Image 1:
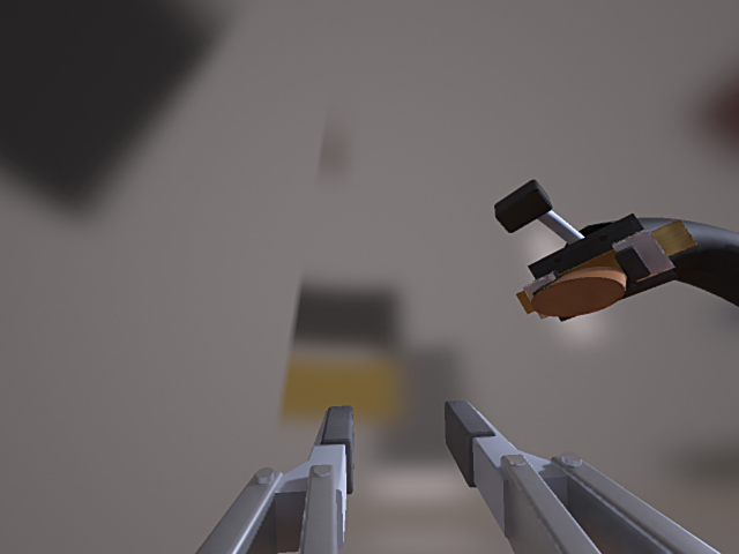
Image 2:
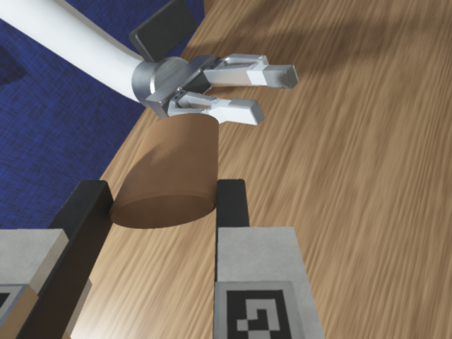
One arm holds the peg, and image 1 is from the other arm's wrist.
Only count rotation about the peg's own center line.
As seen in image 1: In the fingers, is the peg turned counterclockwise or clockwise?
clockwise

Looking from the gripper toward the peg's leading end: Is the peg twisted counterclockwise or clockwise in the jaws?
counterclockwise

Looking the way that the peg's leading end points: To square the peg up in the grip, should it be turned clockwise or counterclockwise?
clockwise

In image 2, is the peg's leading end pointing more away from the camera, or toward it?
away

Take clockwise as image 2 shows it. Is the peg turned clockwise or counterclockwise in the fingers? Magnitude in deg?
12° counterclockwise
